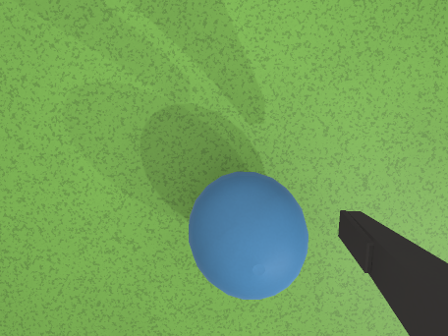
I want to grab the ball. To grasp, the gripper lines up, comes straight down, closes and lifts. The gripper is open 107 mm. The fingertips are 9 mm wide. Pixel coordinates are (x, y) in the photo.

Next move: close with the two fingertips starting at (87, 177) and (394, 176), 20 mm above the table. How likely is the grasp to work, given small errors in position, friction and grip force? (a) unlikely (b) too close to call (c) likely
a
